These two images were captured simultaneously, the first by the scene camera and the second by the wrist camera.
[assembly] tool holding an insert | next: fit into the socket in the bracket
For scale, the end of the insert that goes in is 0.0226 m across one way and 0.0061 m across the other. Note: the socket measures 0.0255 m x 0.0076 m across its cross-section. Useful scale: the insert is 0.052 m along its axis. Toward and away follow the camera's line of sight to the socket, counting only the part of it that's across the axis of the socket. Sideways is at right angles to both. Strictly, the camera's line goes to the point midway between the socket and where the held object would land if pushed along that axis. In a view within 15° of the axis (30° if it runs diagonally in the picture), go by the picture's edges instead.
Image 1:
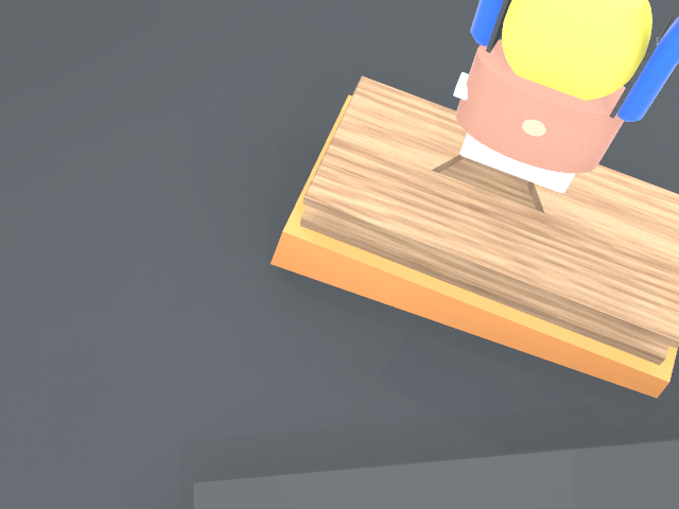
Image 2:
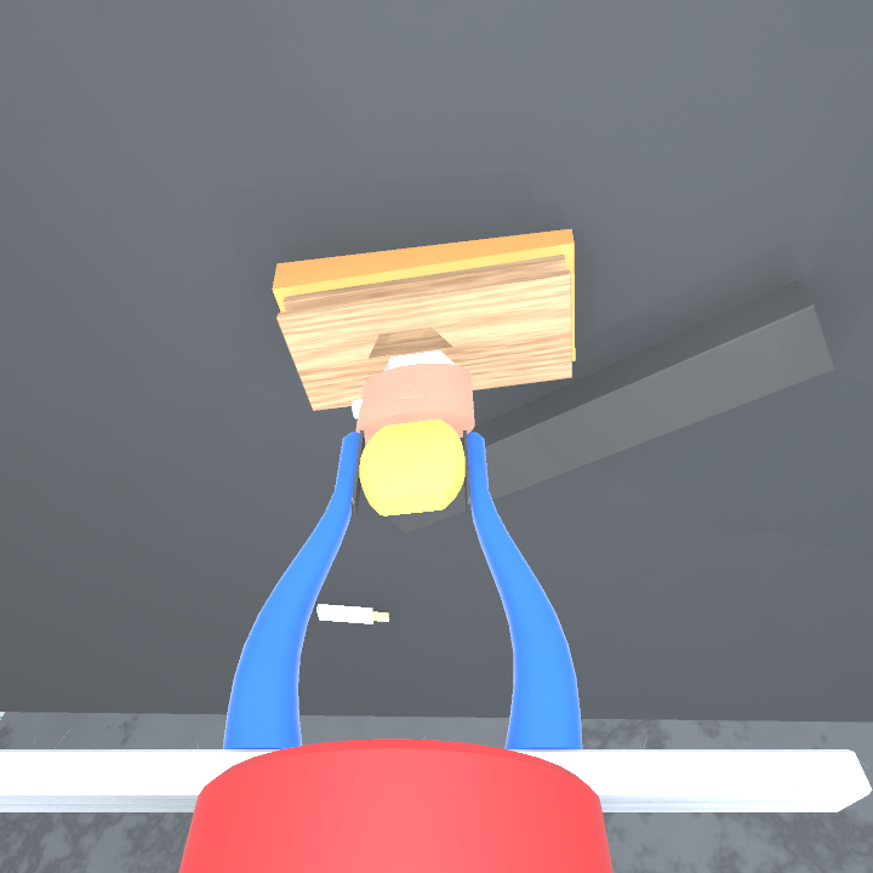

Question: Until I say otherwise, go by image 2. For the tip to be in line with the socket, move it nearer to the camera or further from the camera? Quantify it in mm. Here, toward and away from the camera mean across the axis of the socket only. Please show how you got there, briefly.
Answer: Image 2: tip at x=417, y=362, socket at x=407, y=341
Image 1: tip at x=514, y=163, socket at x=493, y=177
Let g be the gap along the axis, d the offset away from image 2's camera, and s the offset to the right in image 2
s ≈ 3.1 mm
In image 2 it looks 5.4 mm out along the axis: 0.55 g + 0.84 d - 0.01 s = 5.4
In image 1 it looks 4.4 mm out along the axis: 0.57 g - 0.81 d - 0.16 s = 4.4
Solving: g = 9.2 mm, d = 0.4 mm
Answer: Nearer, 0.4 mm
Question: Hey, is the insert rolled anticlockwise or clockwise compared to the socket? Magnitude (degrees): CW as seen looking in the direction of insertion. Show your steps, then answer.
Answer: Across its tip, its midline runs from x=381, y=367 to x=454, y=357
Matched to the socket, that would run from x=381, y=367 to x=454, y=357
So it's rolled about 0°
Answer: 0°
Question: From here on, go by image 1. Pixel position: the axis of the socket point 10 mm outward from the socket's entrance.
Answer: x=504, y=151
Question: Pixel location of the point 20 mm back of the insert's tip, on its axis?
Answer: x=541, y=105
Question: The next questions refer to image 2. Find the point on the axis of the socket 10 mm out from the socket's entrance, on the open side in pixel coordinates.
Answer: x=406, y=361
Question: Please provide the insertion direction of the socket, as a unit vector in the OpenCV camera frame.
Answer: [0.01, -0.67, 0.74]
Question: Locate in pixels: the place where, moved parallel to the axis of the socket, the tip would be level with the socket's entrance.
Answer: x=418, y=344
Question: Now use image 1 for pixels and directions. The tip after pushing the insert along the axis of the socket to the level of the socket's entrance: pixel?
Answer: x=504, y=186
